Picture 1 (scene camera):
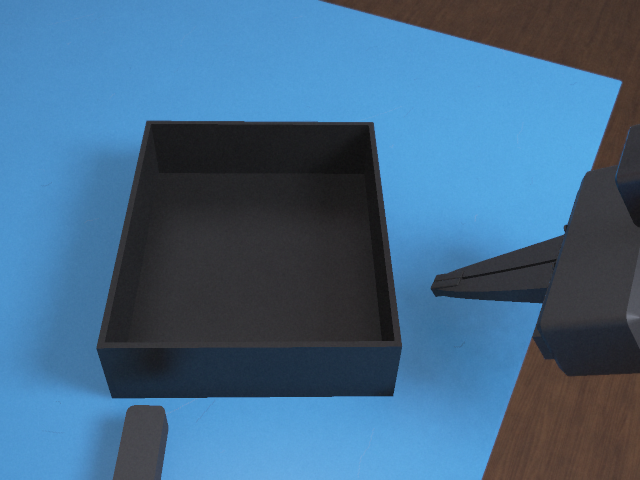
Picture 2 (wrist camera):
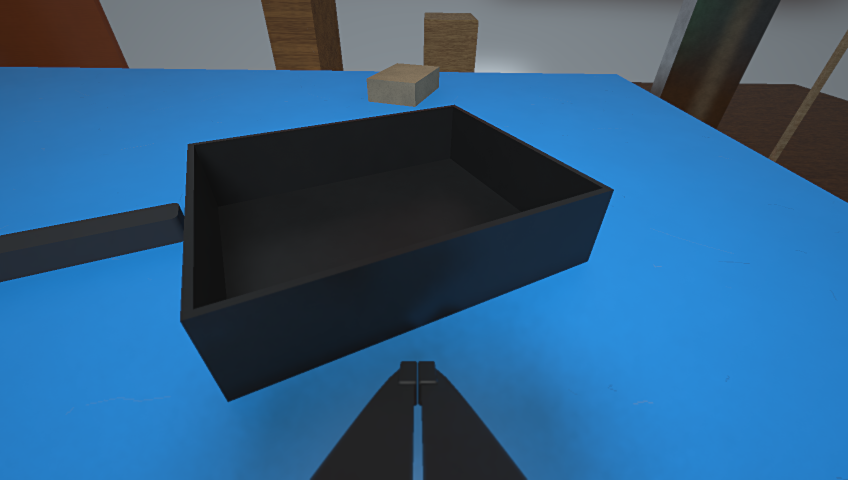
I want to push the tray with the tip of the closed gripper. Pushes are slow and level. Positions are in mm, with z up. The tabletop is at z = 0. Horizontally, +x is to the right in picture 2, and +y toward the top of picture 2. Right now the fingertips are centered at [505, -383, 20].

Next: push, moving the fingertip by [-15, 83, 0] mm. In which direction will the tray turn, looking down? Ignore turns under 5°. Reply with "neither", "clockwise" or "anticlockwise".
neither
